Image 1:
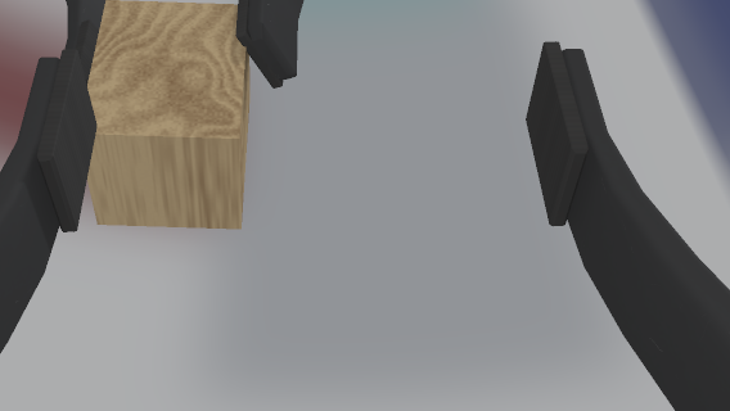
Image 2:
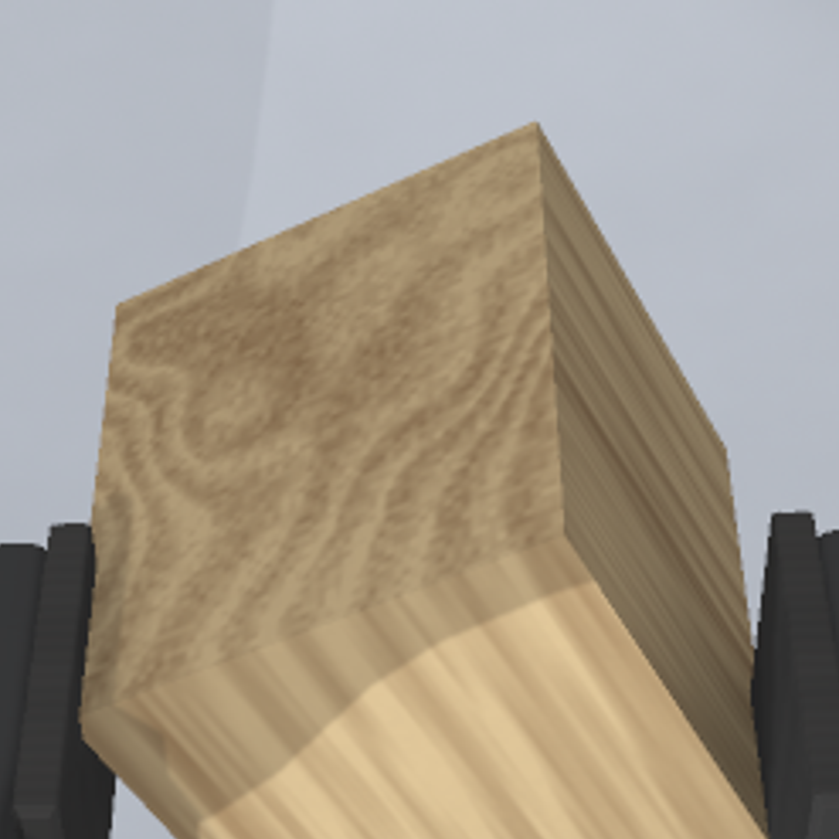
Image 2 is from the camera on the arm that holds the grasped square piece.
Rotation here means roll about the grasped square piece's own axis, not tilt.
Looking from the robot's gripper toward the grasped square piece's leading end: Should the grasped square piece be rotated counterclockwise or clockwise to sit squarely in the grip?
Clockwise

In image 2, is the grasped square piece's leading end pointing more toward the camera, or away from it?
Away
